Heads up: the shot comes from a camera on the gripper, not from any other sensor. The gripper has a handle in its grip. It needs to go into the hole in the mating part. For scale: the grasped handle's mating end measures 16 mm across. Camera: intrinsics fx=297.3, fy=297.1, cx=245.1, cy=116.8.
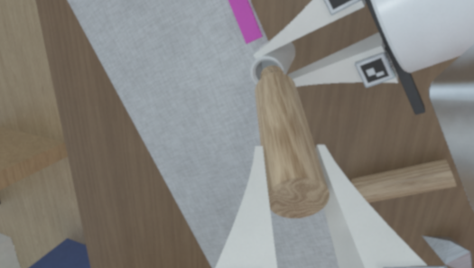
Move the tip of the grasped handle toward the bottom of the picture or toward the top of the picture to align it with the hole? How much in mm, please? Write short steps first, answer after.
Tip at (272, 75), hole at (267, 73)
Gap along the axis ≈ 2.5 mm
Pushed straight in, it lands at (272, 74)
Its miss has a component of 0.5 px toward the bottom of the picture
Scale that way ≈ 1.42 px/mm
Offset = 0.5 / 1.42 = 0.4 mm
Answer: up, 0.4 mm

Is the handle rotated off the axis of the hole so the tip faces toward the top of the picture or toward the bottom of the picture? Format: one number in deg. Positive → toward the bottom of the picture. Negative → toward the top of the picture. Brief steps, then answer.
Tip at (272, 75)
50 mm back along its center line: (281, 119)
If it were straight, that would be at (253, 106)
The difference has a component of 11.5 px toward the bottom of the picture
At about 1.72 px/mm, that's 11.5 / 1.72 = 6.7 mm
Its rear end leans asin(6.7 / 50) = 8° that way, so its tip points toward the top of the picture
Answer: -8

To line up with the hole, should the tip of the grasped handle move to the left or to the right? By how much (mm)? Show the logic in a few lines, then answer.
Tip at (272, 75), hole at (267, 73)
Gap along the axis ≈ 2.5 mm
Pushed straight in, it lands at (272, 74)
Its miss has a component of 5.7 px to the right
Scale that way ≈ 1.47 px/mm
Offset = 5.7 / 1.47 = 3.9 mm
Answer: left, 3.9 mm

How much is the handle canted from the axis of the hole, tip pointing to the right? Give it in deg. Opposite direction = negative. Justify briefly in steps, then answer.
Tip at (272, 75)
50 mm back along its center line: (281, 119)
If it were straight, that would be at (253, 106)
The difference has a component of 27.7 px to the right
At about 1.89 px/mm, that's 27.7 / 1.89 = 14.7 mm
Its rear end leans asin(14.7 / 50) = 17° that way, so its tip points to the left
Answer: -17
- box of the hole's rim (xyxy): [254, 60, 279, 85]
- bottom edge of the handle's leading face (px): (271, 85)
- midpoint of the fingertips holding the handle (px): (288, 156)
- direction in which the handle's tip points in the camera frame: [-0.02, -0.57, 0.82]
